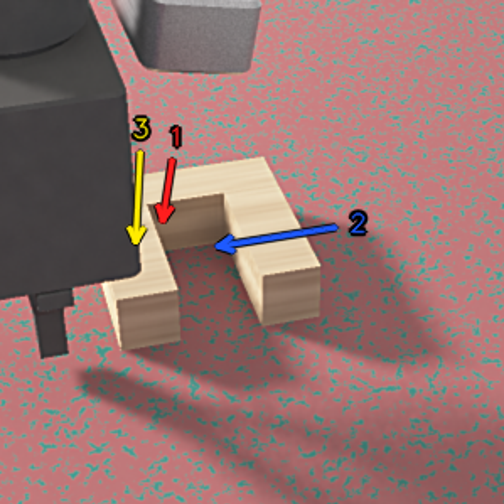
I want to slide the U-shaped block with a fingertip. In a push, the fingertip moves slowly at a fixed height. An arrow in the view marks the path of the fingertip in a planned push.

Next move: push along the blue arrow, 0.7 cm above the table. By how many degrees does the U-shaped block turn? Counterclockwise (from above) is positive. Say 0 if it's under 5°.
0

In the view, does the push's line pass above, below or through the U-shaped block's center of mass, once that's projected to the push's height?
Through it

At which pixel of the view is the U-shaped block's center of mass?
(193, 241)

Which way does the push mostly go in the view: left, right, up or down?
left

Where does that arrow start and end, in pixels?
From (334, 227) to (218, 246)
